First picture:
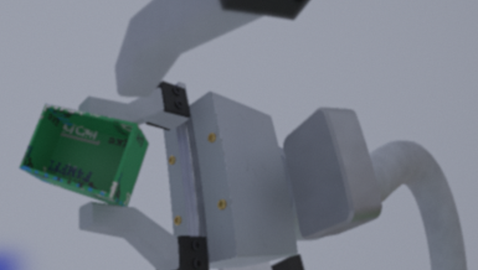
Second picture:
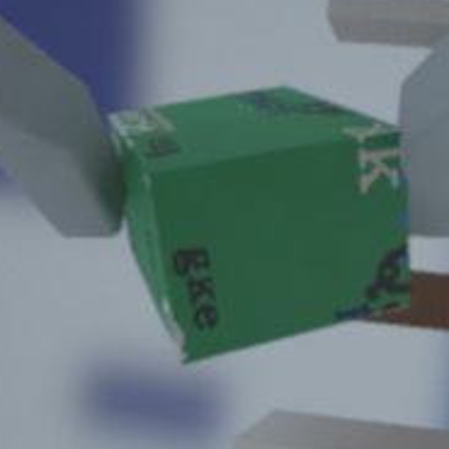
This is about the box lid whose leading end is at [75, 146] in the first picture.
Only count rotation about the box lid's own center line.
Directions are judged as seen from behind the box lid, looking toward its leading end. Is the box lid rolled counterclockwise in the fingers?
yes

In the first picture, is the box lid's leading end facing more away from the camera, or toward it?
toward
